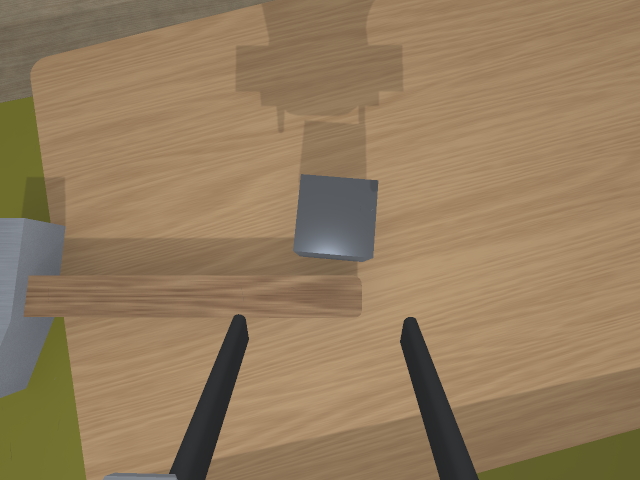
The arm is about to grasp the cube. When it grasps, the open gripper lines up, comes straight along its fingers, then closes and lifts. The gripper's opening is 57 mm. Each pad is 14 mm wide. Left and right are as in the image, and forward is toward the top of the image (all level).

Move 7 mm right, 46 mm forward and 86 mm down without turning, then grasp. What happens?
It's held firmly, and lifts cleanly.

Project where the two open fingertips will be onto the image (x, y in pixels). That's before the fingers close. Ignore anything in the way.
(293, 236) and (375, 237)

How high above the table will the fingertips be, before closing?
25 mm
